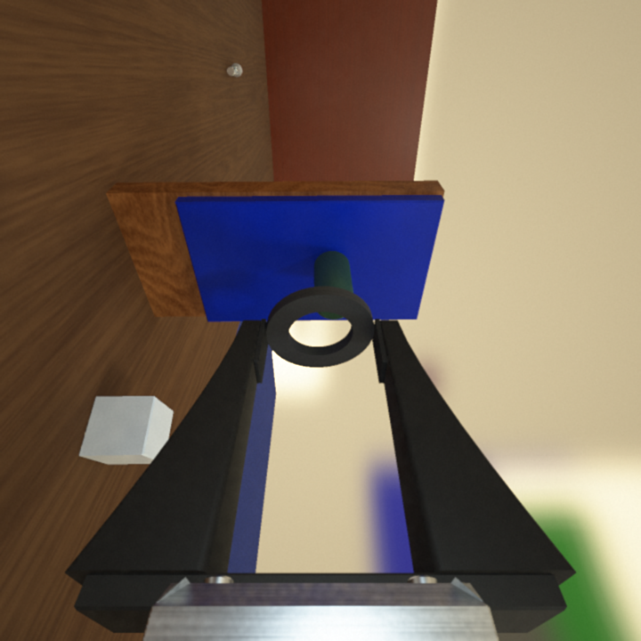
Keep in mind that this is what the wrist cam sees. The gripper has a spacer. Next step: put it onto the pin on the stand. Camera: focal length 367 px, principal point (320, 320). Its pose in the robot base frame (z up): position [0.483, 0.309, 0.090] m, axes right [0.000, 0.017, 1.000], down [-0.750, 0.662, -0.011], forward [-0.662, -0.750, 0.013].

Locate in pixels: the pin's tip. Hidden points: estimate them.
(334, 307)
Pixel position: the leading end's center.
(320, 326)
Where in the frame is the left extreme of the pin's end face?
(319, 308)
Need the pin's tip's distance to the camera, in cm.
15.1 cm
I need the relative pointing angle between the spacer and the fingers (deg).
7.0°
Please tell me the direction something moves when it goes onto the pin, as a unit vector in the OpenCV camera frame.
[-0.02, -0.66, 0.75]
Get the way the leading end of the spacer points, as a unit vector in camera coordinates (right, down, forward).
[-0.07, -0.71, 0.70]
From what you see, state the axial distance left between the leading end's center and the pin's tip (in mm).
10 mm
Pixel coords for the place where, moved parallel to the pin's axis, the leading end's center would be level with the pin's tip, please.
(319, 310)
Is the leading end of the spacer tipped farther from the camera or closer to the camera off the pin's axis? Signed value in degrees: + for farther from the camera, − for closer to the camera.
-4.5
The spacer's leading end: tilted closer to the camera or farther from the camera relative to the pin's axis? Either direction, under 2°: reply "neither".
closer
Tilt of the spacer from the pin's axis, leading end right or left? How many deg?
left, 2.7°
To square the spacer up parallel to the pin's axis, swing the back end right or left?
left
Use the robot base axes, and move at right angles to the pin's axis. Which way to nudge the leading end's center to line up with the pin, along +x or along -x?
+x
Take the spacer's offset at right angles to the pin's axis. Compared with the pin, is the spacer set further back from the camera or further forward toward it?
Further back
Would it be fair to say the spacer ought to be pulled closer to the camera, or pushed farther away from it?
pulled
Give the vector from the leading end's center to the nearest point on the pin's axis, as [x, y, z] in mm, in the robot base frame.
[1.5, 0.0, 6.2]
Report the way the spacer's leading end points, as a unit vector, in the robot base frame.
[0.08, -1.00, -0.05]
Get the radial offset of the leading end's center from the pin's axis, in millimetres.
6 mm
